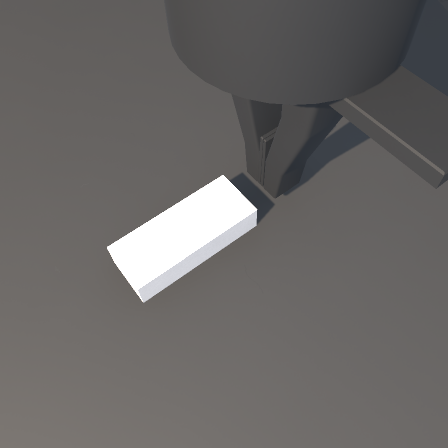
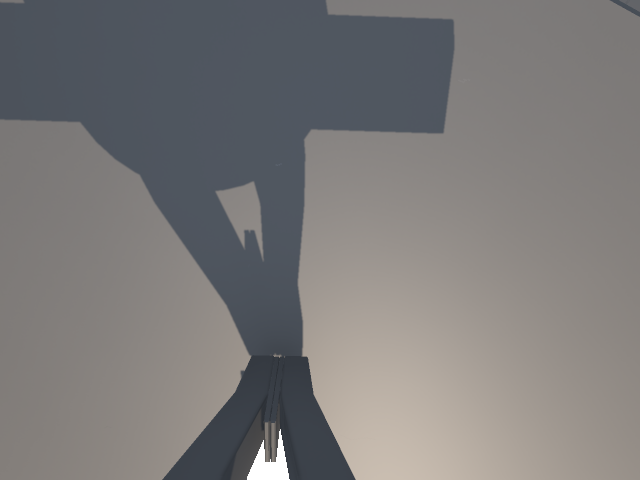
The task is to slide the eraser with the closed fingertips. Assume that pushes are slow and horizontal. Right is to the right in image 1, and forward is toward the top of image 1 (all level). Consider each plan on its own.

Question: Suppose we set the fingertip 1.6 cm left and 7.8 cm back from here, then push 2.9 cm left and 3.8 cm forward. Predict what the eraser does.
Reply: It slides, and turns clockwise by about 30° (seen from above).

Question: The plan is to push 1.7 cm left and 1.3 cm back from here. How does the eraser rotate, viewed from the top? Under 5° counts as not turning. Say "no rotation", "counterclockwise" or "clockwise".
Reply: no rotation

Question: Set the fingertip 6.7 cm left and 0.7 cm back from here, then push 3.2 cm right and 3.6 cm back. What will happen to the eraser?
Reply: It slides, and turns counterclockwise by about 50° (seen from above).

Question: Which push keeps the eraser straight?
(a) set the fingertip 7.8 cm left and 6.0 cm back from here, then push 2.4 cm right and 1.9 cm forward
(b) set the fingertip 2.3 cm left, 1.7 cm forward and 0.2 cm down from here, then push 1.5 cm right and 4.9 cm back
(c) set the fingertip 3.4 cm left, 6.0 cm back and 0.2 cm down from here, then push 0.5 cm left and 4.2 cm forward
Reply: (a)

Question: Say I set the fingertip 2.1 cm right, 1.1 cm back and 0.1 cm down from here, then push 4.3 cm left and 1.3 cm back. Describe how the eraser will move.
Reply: It slides along with almost no turn.

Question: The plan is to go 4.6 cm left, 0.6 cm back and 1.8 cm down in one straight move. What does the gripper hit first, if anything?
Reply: The eraser

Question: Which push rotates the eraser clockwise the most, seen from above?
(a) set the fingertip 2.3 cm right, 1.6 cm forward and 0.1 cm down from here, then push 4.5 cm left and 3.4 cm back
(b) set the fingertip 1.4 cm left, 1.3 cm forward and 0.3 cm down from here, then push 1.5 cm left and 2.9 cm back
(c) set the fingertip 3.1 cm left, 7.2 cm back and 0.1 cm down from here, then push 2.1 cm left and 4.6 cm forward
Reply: (c)

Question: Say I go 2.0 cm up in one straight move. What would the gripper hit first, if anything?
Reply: Nothing

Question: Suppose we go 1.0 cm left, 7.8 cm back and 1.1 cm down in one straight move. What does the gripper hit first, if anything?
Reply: The eraser
